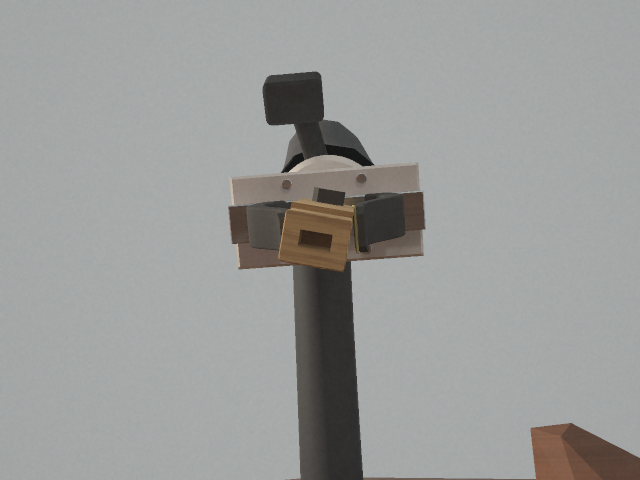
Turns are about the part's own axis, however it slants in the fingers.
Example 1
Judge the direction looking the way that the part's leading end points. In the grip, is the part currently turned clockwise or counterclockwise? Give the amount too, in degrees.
counterclockwise, 14°
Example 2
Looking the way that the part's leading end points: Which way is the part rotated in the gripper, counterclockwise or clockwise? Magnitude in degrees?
counterclockwise, 14°
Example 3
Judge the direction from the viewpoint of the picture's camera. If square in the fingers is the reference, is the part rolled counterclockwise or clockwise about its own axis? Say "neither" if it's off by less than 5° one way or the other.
clockwise
